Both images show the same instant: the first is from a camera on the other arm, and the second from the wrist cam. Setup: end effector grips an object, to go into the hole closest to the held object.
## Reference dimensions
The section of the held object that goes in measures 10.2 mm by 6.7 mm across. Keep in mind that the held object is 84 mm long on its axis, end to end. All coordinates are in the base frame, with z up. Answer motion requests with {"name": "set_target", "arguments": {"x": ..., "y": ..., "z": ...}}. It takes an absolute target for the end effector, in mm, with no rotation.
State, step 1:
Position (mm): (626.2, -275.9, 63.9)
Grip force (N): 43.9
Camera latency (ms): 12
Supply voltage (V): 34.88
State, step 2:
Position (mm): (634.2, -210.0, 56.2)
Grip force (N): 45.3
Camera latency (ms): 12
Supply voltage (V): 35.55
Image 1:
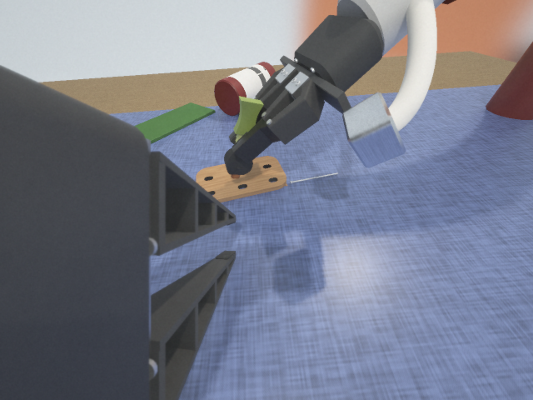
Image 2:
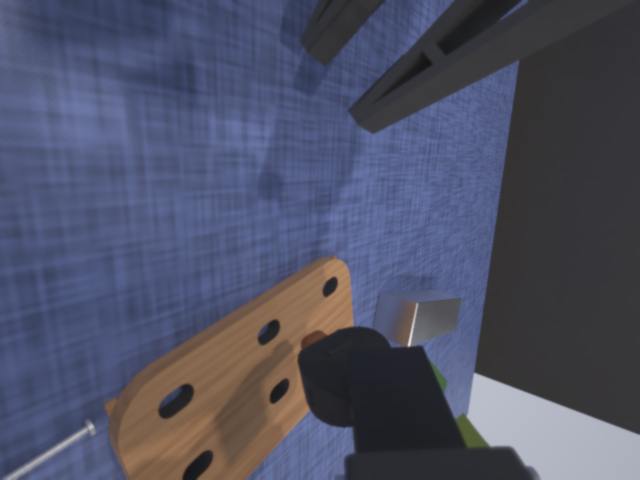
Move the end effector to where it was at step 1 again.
{"name": "set_target", "arguments": {"x": 626.2, "y": -275.9, "z": 63.9}}
